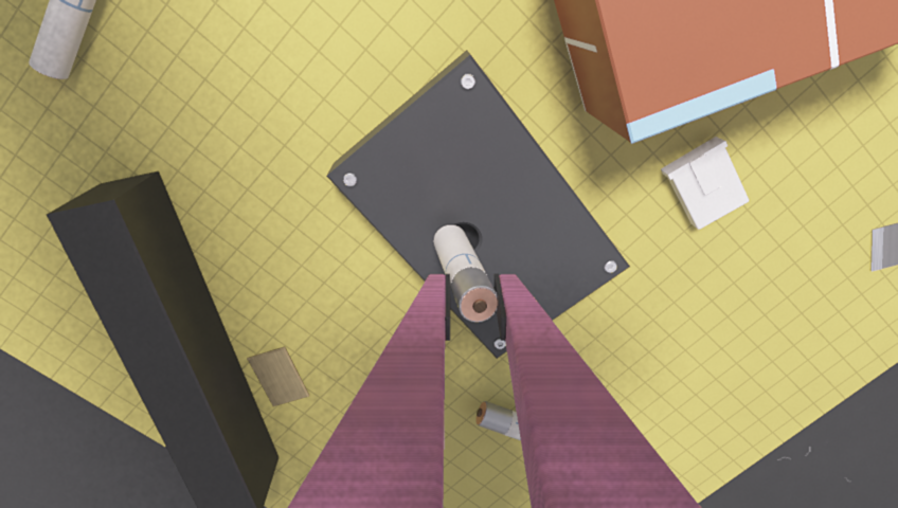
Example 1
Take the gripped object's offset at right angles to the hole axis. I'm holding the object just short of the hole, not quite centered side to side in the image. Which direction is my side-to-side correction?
Rightward.
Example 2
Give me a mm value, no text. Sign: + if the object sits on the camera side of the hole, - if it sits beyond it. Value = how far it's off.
3.7
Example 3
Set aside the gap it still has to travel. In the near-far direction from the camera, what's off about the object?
It's too near the camera.
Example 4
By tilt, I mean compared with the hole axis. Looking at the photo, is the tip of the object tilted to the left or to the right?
To the left.
